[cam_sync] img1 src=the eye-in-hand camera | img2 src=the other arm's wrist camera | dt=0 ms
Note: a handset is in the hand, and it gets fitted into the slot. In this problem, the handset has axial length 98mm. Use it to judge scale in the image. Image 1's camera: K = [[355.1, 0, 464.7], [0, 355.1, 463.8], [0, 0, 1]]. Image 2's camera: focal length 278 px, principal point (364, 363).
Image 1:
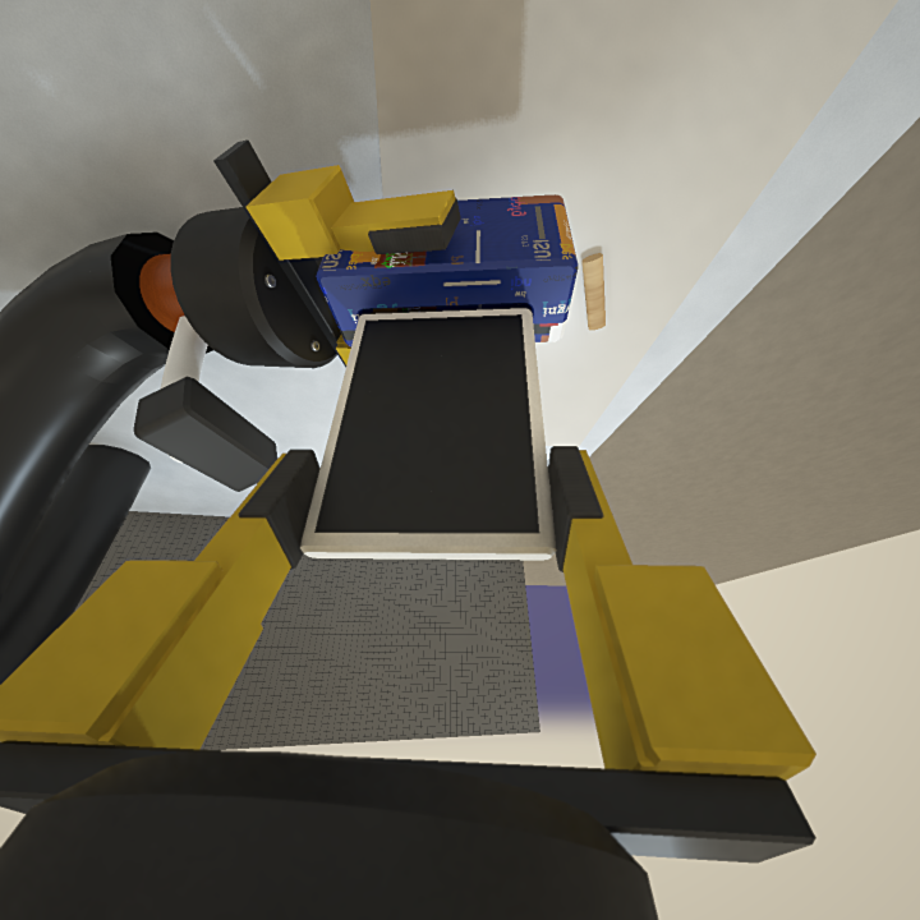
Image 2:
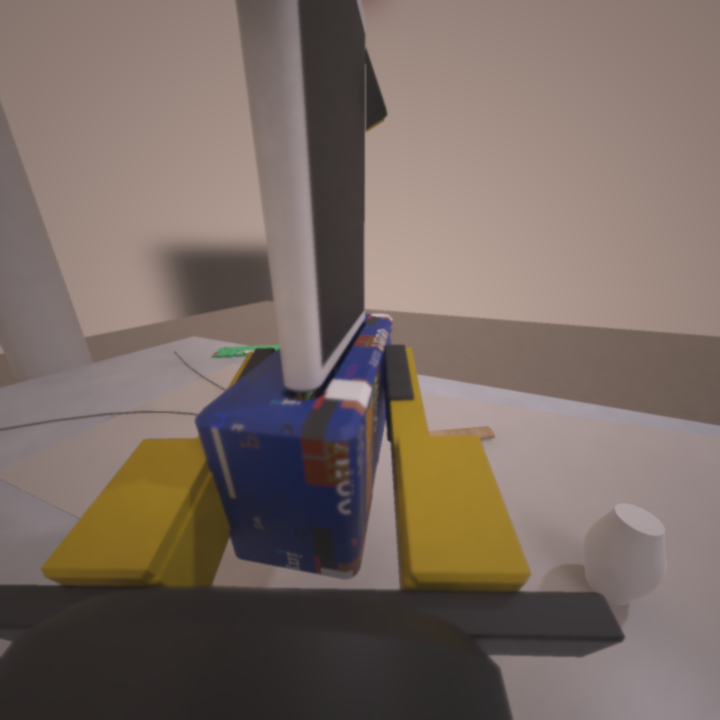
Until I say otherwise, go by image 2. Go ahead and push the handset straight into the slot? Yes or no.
Yes. It's lined up and straight, so slide it straight in.

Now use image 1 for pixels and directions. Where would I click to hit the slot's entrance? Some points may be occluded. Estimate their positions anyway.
(444, 317)

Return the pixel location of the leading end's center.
(444, 318)

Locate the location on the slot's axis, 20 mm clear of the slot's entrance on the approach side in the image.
(441, 352)

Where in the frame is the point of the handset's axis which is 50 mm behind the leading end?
(436, 416)

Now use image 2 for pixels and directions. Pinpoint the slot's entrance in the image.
(336, 346)

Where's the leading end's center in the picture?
(336, 344)

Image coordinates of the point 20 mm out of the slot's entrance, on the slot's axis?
(334, 288)

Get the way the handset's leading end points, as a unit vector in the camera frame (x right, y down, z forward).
[0.00, 0.91, 0.41]

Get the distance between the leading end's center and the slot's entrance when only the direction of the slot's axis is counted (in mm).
1 mm

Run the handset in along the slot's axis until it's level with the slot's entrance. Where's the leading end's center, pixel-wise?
(336, 346)

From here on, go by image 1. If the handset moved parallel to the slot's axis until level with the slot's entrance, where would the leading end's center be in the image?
(444, 317)
